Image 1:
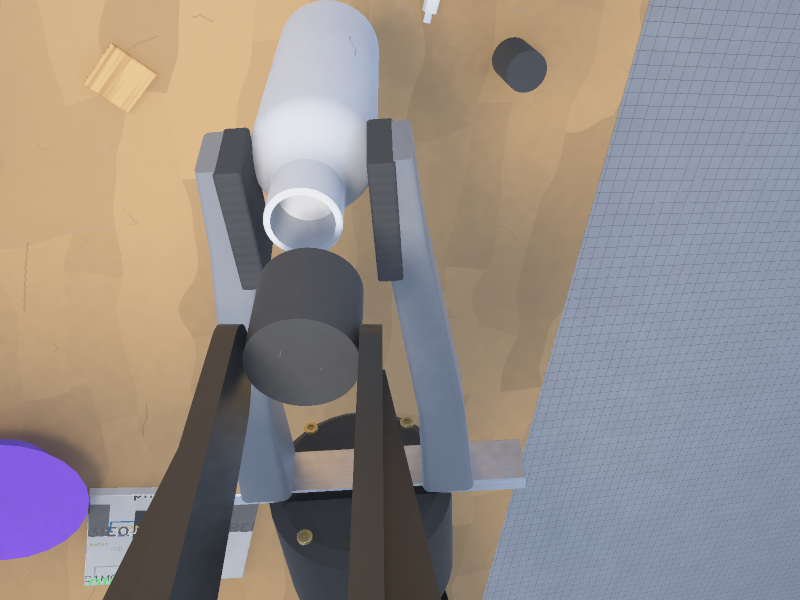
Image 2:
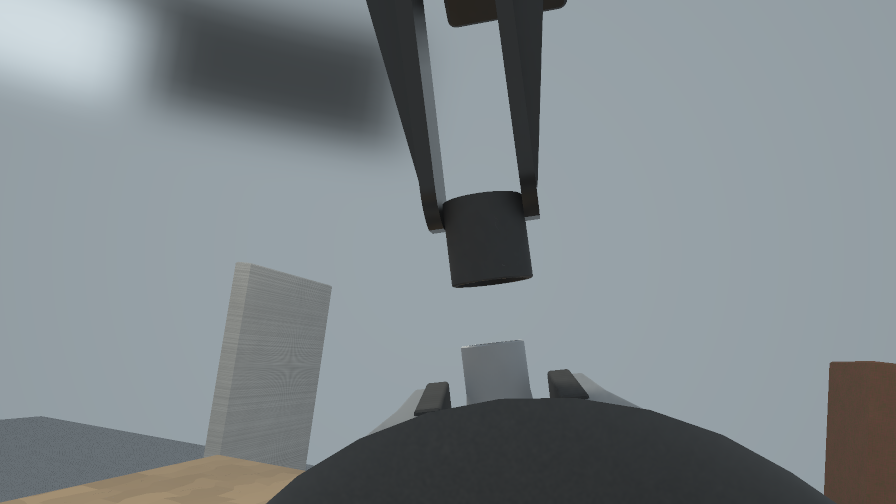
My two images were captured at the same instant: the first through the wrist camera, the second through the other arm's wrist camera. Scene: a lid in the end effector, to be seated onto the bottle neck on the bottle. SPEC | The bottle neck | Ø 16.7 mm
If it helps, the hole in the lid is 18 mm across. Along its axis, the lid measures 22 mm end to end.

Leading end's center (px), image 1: x=310, y=290
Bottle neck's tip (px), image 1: x=302, y=223
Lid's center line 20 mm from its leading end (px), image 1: x=302, y=358
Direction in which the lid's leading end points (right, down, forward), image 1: [-0.01, -0.62, 0.79]
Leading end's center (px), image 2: x=492, y=282
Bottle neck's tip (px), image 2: x=492, y=343
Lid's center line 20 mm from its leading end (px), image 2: x=482, y=206
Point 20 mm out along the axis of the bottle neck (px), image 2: x=482, y=267
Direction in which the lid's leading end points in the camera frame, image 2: [0.12, 0.99, -0.12]
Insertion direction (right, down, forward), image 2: [0.12, 0.99, -0.12]
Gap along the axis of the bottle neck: 15 mm
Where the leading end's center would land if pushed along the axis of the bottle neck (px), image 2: x=500, y=342
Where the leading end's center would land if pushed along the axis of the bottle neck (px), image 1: x=316, y=246

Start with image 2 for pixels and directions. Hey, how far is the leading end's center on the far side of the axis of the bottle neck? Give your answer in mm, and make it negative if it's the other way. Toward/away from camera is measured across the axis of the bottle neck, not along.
-6

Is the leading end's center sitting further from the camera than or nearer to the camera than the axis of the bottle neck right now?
Nearer

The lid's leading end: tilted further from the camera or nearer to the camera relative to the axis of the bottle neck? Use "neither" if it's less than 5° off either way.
neither

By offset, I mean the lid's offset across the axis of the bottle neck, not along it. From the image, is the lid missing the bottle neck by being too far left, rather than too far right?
No

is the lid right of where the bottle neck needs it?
yes

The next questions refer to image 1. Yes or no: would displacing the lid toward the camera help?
Yes

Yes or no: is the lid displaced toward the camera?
No
